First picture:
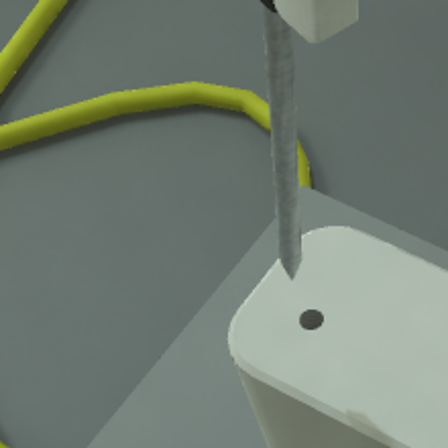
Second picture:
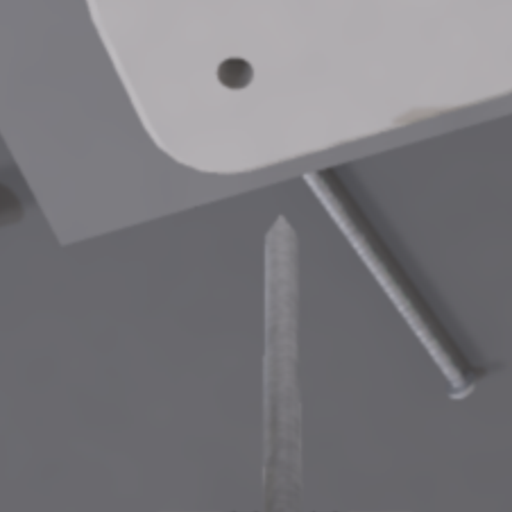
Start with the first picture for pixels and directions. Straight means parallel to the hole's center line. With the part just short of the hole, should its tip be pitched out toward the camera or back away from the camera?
Back away from the camera
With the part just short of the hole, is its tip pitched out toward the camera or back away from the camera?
Out toward the camera
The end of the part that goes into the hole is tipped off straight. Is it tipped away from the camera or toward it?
toward
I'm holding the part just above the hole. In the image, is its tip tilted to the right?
No
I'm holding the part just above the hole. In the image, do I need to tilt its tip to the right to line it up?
Yes
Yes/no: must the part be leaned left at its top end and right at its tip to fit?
yes
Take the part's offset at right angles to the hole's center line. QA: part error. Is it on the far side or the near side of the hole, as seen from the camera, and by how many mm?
Near side, 5 mm
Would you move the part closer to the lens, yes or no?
No
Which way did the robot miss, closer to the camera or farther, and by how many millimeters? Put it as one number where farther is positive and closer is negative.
-5 mm
